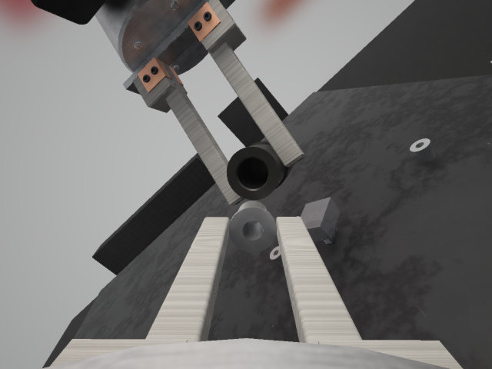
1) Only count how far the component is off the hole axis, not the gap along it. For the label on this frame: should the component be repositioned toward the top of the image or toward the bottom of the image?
Top

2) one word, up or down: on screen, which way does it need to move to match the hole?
up

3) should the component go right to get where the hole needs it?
no

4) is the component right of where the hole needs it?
yes

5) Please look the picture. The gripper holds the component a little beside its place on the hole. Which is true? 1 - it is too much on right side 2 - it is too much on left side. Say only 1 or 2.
1

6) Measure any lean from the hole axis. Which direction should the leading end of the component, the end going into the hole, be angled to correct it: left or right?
right

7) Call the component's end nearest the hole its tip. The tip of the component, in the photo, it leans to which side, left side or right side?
left
